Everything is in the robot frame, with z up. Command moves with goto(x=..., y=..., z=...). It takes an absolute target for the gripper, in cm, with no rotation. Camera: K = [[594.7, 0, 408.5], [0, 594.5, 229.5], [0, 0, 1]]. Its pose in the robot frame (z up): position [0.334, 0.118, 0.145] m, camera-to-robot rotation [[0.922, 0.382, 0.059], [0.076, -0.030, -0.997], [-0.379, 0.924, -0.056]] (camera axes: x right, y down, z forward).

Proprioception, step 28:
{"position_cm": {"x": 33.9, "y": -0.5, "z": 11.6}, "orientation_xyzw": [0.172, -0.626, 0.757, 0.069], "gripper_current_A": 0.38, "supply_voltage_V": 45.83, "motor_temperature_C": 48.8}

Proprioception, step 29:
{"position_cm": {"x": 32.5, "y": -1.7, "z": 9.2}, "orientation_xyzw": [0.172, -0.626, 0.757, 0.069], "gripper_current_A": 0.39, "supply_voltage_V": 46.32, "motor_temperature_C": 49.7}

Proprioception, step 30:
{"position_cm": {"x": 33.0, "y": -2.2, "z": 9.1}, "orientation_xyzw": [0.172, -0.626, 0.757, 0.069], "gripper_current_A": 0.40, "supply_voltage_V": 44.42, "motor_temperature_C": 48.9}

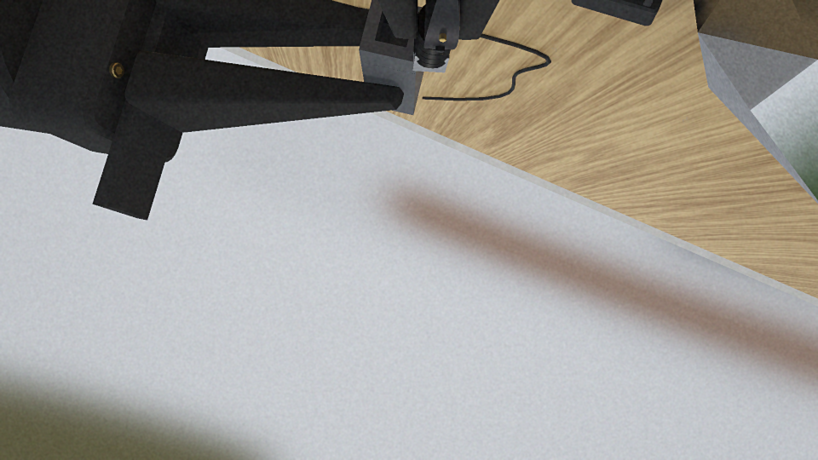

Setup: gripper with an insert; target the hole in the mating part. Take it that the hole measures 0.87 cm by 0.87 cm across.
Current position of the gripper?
{"x": 33.0, "y": -2.2, "z": 9.1}
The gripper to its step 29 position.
goto(x=32.5, y=-1.7, z=9.2)
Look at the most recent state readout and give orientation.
[0.172, -0.626, 0.757, 0.069]
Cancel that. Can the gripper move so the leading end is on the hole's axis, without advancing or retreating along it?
goto(x=31.8, y=-2.4, z=8.7)
